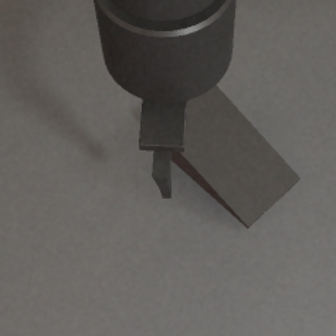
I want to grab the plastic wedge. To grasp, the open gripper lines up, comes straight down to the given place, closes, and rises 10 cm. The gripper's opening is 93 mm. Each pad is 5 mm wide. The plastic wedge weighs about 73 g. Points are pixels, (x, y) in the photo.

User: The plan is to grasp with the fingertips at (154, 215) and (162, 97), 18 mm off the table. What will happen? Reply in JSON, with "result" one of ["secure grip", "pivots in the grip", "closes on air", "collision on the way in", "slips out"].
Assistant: {"result": "slips out"}
